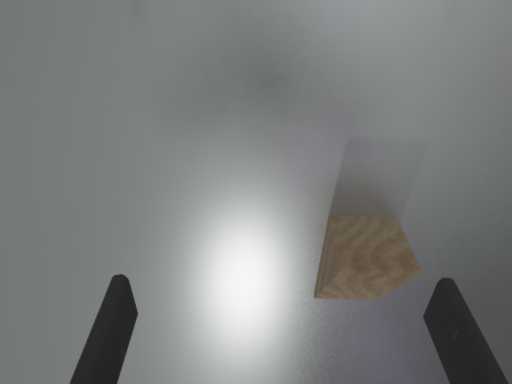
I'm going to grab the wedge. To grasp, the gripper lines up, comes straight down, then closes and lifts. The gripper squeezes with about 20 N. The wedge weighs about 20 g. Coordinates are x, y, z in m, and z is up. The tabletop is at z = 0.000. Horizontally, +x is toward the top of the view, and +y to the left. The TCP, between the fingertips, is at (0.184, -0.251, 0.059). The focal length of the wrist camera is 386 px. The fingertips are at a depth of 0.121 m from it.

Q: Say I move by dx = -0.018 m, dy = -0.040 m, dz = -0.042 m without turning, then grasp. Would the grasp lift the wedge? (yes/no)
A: yes

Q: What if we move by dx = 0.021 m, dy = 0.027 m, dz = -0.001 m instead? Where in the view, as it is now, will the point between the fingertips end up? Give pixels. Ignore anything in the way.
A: (187, 244)

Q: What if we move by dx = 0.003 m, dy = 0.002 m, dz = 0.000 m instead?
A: (275, 289)

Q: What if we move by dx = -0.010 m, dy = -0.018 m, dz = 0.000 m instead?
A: (333, 316)
